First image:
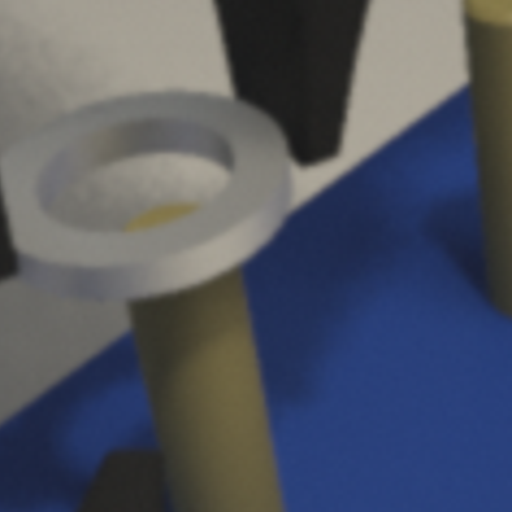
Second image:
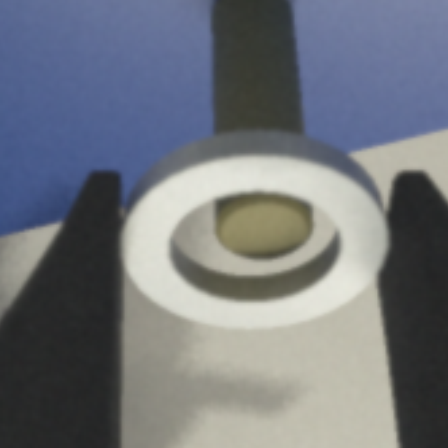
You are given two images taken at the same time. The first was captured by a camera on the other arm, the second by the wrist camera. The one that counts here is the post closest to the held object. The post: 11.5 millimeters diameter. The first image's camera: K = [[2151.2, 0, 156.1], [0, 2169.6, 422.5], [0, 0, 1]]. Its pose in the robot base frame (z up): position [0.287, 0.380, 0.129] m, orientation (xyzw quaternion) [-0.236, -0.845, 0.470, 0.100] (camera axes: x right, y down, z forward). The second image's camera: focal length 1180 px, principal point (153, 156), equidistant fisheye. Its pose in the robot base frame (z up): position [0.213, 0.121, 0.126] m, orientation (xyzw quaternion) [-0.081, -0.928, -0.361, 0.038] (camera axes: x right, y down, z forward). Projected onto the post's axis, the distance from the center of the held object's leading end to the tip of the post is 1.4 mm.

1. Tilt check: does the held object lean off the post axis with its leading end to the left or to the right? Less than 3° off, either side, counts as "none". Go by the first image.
none
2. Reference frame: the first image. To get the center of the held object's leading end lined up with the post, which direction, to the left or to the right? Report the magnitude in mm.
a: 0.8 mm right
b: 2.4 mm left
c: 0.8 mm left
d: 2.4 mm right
d
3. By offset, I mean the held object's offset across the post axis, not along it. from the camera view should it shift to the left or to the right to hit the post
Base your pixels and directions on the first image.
to the right
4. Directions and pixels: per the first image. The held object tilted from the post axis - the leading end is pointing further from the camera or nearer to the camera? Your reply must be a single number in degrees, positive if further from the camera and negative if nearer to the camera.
0
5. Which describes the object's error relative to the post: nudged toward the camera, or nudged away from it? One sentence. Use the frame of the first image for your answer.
It's nudged away from the camera.
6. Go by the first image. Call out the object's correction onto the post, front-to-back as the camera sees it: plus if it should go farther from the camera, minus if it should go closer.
-2.9 mm
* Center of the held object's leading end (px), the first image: (141, 209)
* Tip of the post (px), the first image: (172, 233)
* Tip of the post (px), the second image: (264, 232)
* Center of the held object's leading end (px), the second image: (253, 222)
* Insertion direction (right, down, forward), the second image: [0.02, -0.71, 0.70]
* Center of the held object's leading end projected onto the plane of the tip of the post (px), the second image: (253, 212)
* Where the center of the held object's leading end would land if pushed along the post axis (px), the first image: (144, 221)
